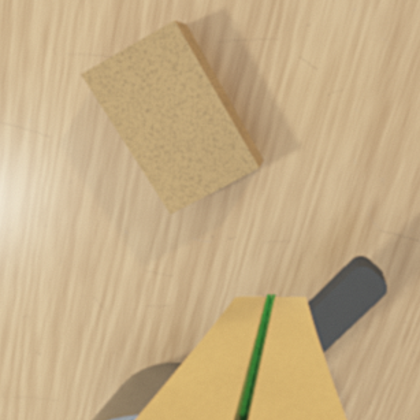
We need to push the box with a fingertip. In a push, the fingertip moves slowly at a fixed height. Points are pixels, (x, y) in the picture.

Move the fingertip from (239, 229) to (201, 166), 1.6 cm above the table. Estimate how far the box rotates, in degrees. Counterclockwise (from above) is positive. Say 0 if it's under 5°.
0

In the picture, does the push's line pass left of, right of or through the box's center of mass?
Through it
